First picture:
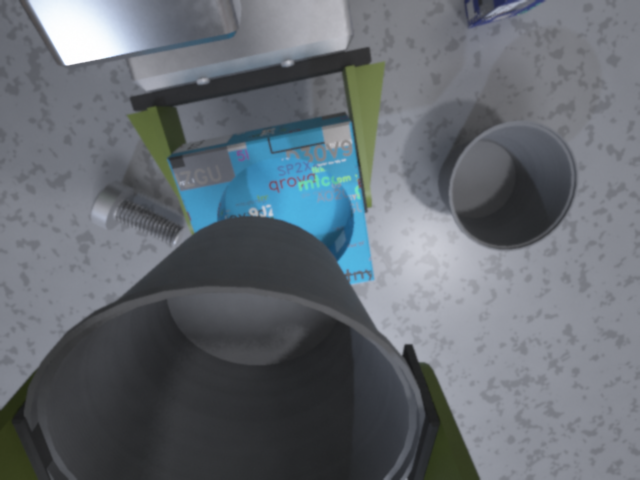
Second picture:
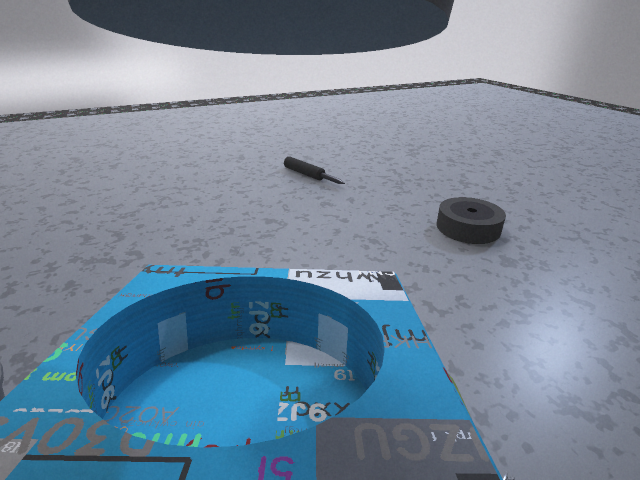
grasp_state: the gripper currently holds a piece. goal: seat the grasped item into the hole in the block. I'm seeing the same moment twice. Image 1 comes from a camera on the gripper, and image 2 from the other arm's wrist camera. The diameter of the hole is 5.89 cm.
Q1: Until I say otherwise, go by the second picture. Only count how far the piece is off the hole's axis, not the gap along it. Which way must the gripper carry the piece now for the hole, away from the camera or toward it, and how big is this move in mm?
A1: Away from the camera, 3.5 mm.

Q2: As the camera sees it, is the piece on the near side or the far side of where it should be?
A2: the near side

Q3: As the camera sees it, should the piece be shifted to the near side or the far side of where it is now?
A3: the far side

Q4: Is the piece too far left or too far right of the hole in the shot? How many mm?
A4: Right, 5.8 mm

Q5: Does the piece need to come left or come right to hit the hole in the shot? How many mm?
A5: Left, 5.8 mm

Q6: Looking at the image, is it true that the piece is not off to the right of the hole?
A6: No
